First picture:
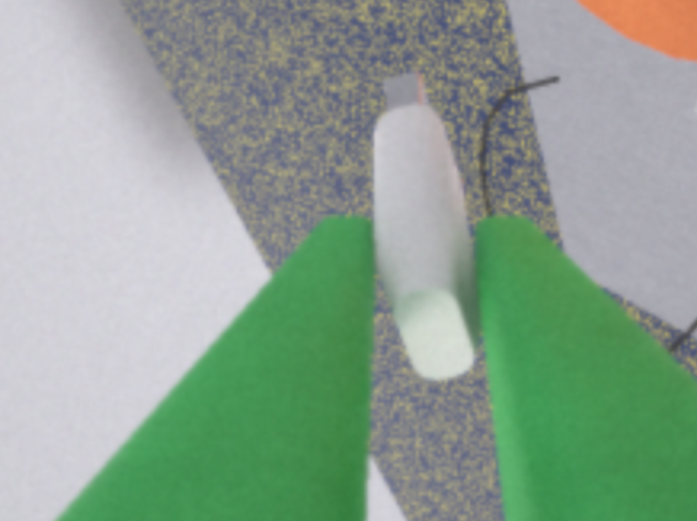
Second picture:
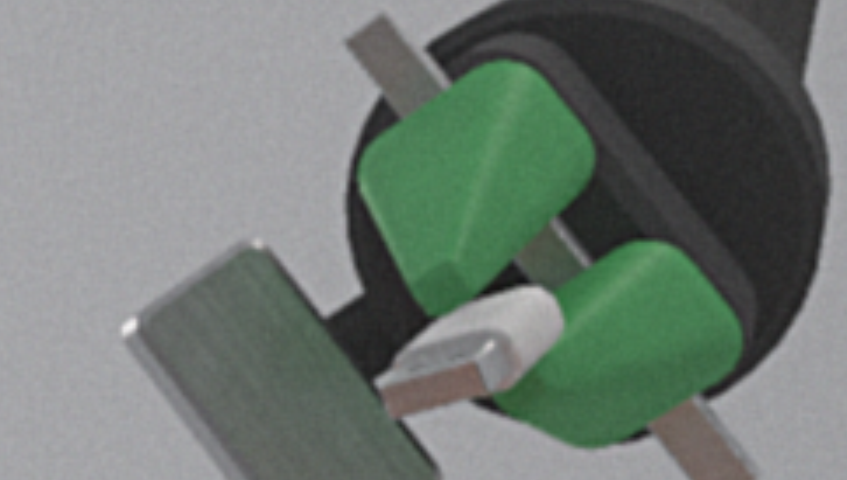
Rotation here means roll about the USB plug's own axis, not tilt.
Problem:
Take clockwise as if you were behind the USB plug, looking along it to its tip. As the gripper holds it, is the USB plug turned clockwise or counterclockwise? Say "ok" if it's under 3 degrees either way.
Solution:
counterclockwise
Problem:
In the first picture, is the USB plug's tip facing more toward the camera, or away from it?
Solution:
away
